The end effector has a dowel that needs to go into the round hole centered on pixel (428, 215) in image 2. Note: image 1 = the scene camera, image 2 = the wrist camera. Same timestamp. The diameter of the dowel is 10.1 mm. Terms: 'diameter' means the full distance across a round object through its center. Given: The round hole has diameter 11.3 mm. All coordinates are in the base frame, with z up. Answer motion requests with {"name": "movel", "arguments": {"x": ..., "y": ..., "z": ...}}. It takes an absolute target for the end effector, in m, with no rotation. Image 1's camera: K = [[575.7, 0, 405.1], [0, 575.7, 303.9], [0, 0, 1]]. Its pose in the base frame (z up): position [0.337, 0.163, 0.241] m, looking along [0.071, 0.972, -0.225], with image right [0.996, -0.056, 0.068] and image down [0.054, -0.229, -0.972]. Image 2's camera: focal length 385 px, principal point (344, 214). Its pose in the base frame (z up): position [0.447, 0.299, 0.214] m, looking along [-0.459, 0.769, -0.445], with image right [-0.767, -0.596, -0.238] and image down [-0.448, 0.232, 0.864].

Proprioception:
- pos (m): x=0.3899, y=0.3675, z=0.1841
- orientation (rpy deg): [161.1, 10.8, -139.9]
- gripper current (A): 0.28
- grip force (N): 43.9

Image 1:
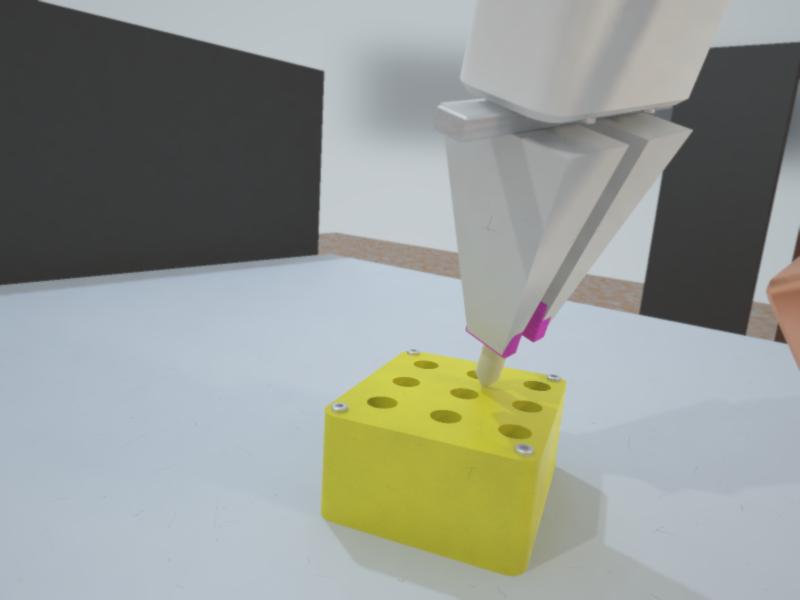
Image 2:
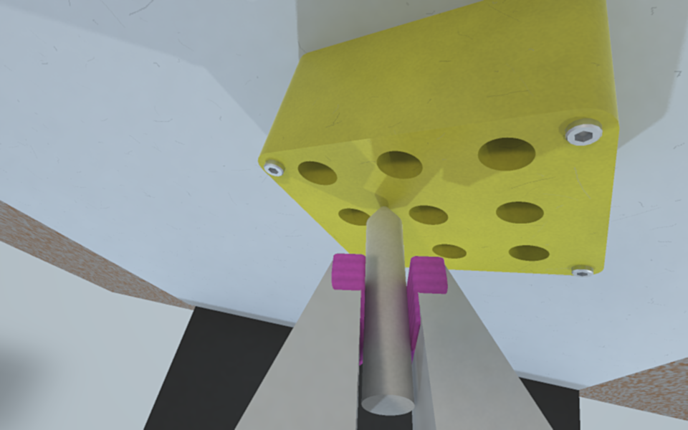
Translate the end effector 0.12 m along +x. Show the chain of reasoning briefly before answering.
Now at x=0.3899, y=0.3675, z=0.1841
Move by x=0.1200, y=0.0000, z=0.0000
x: 0.3899 + 0.1200 = 0.5099
y: 0.3675 + 0.0000 = 0.3675
z: 0.1841 + 0.0000 = 0.1841
Final answer: {"name": "movel", "arguments": {"x": 0.5099, "y": 0.3675, "z": 0.1841}}

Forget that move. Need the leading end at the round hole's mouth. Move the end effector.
{"name": "movel", "arguments": {"x": 0.3806, "y": 0.3587, "z": 0.1834}}
